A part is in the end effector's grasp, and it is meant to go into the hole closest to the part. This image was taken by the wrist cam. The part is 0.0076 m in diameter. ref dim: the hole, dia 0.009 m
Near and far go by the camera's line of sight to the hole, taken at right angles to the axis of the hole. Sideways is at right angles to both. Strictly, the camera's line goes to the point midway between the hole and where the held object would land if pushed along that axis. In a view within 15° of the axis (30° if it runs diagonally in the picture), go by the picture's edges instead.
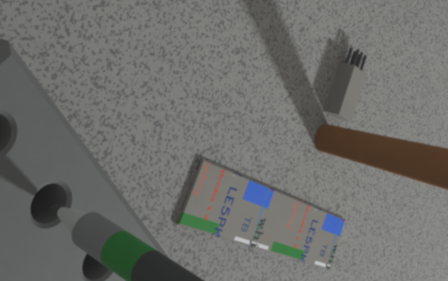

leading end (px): (53, 206)
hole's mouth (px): (51, 204)
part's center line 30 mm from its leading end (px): (138, 263)
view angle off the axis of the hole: 39°
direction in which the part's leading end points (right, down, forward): [-0.77, -0.24, 0.59]
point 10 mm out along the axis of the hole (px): (79, 216)
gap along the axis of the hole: 1.1 mm
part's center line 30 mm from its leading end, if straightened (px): (145, 246)
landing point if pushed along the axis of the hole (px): (50, 205)
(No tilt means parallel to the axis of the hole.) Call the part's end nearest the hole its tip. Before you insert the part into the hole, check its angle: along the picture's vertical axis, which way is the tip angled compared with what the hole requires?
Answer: Up
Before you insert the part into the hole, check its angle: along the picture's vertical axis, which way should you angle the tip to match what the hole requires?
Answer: Down
